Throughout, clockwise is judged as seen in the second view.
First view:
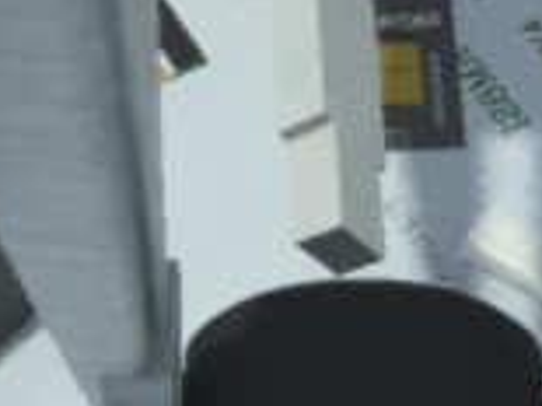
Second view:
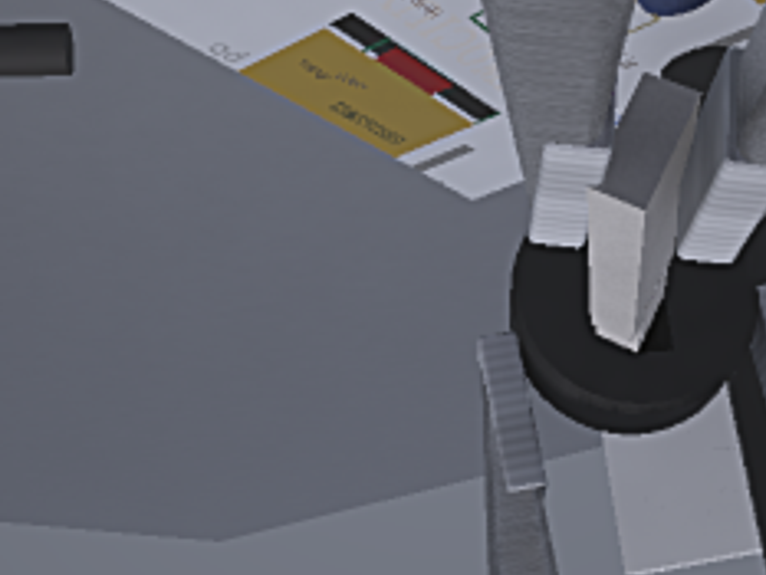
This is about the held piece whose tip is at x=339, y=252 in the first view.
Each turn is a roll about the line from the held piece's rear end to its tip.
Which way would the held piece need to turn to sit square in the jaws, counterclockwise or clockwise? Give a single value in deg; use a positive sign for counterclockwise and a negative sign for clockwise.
20

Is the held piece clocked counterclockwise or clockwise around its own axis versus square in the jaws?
clockwise
